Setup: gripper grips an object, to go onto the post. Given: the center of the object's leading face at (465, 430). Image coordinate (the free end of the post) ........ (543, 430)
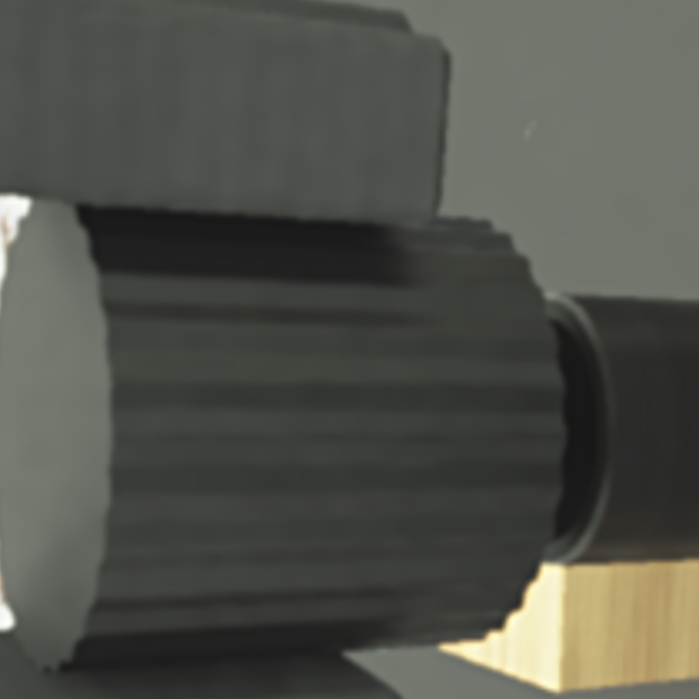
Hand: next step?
It's lined up and straight, so slide it straight on.
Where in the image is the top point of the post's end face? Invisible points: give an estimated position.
(543, 293)
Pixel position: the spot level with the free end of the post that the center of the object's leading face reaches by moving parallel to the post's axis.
(543, 430)
